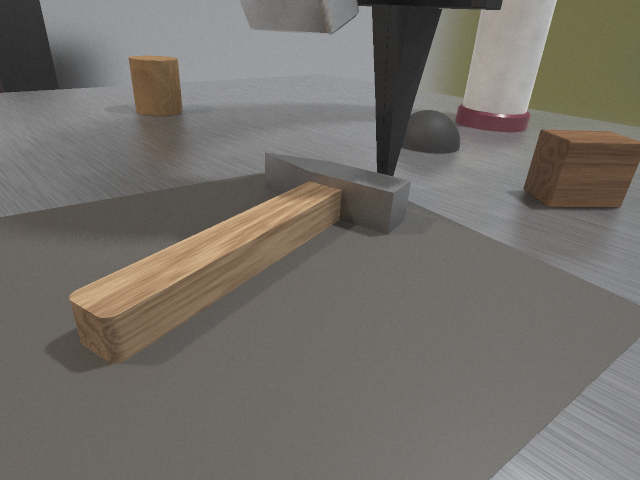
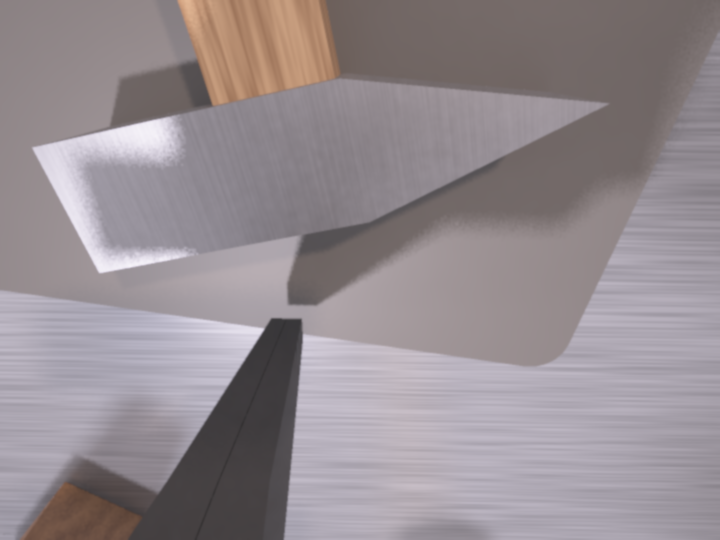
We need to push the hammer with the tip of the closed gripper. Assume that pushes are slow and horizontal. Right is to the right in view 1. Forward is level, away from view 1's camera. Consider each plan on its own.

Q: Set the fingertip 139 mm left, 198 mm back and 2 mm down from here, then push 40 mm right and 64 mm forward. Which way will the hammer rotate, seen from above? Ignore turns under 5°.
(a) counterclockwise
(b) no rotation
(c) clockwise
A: b

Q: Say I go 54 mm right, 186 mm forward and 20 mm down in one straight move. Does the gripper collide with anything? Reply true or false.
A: true
